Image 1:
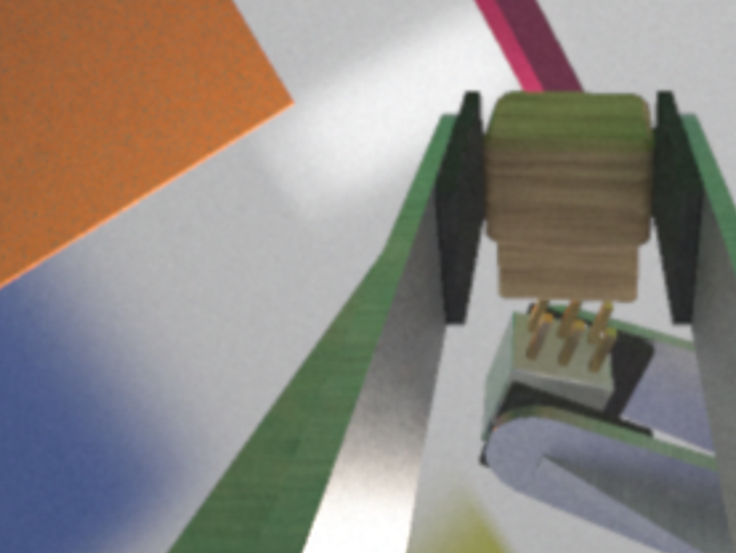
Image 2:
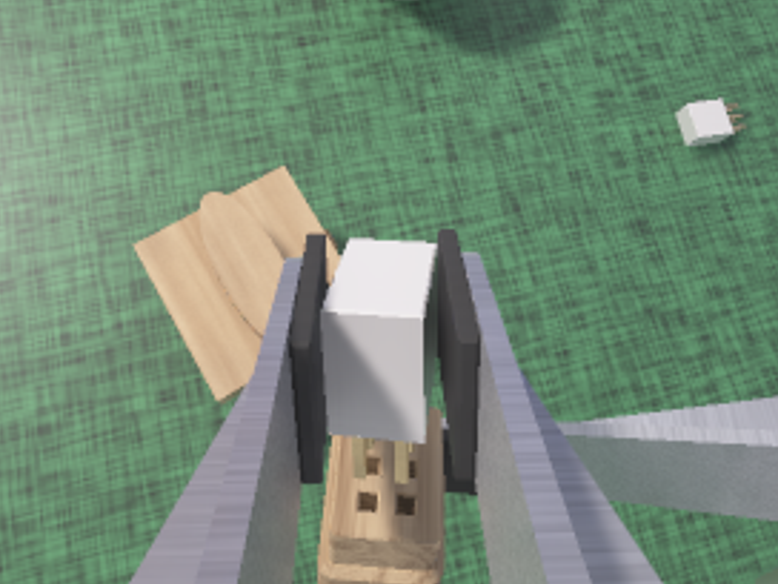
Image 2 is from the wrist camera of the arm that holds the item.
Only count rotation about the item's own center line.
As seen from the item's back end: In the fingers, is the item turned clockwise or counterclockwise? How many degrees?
Clockwise, 10°
